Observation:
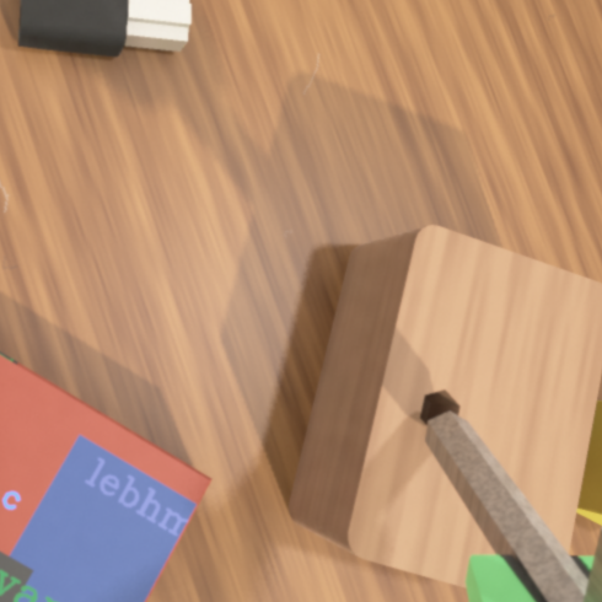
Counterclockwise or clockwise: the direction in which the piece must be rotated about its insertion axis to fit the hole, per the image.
clockwise
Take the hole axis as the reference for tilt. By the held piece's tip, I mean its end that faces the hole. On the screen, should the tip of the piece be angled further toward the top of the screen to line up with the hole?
No
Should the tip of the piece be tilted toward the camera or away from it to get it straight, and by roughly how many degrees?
Toward the camera, 7.0°
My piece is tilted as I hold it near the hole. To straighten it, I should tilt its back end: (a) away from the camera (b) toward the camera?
a
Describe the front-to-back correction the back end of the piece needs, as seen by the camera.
Leaning away from the camera
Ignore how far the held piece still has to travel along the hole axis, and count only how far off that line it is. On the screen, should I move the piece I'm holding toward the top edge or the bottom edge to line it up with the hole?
top
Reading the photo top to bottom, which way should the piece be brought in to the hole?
Toward the top
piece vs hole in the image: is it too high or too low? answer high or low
low
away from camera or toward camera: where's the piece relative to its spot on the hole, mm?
toward camera, 1.7 mm
